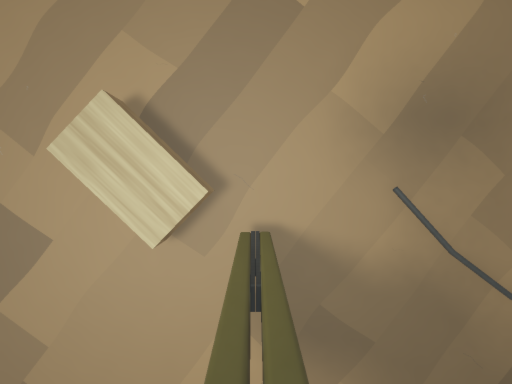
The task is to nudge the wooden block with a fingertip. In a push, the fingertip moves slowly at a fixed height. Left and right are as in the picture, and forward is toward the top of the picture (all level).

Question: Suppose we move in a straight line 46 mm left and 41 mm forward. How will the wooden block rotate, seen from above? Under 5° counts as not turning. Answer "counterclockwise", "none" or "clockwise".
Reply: counterclockwise
